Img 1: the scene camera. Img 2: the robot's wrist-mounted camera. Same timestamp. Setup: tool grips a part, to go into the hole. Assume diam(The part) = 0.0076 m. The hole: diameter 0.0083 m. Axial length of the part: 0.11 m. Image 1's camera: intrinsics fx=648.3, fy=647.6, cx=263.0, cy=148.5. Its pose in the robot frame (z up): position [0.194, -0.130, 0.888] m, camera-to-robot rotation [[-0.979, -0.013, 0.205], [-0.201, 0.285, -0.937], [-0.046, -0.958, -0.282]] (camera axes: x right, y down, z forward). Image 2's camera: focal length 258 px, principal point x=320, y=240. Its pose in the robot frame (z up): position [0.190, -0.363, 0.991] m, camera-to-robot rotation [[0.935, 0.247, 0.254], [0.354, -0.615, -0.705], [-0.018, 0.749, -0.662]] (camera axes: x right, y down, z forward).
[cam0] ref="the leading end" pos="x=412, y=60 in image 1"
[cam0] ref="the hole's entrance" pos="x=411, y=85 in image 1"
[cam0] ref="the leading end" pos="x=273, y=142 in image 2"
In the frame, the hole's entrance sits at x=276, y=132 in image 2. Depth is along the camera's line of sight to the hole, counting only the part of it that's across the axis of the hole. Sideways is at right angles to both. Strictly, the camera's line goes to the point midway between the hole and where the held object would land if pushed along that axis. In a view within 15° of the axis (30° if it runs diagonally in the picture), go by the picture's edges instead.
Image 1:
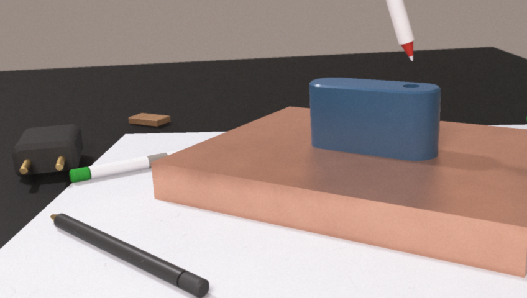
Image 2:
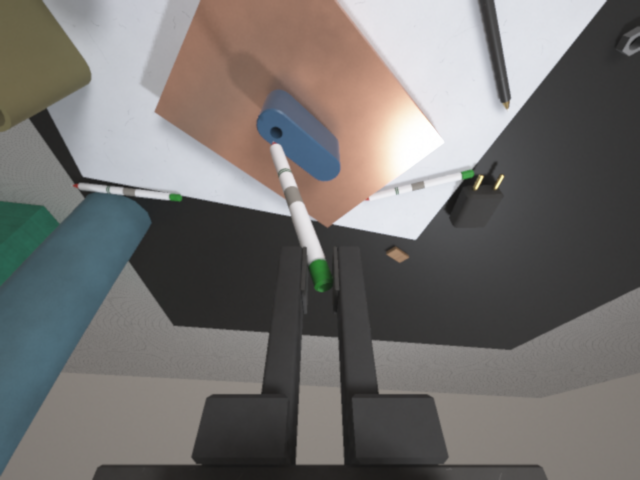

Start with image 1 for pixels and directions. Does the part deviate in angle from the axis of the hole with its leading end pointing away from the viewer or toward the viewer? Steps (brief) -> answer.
If it were straight, the part would be seen about 81° from end-on
It's seen about 75° from end-on
Its tail end leans 81 - 75 = 6° toward the viewer, so its leading end points away from the viewer
=> Away
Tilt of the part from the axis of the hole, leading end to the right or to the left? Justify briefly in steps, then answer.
Leading end at x=412, y=60
20 mm back along its center line: x=400, y=21
If it were straight, that would be at x=412, y=18
The difference has a component of 12.2 px to the left
At about 2.16 px/mm, that's 12.2 / 2.16 = 5.6 mm
Its tail end leans asin(5.6 / 20) = 16° that way, so its leading end points to the right
=> Right
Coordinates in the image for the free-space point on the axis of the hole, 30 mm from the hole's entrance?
x=412, y=23
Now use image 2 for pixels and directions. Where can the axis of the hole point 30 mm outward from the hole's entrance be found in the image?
x=269, y=156
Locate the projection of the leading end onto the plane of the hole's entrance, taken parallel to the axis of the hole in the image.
x=275, y=132
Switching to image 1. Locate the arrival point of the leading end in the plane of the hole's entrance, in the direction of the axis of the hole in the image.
x=411, y=85
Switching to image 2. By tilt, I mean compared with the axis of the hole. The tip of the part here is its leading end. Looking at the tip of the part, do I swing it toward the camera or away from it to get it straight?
Toward
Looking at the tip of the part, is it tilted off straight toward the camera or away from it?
Away
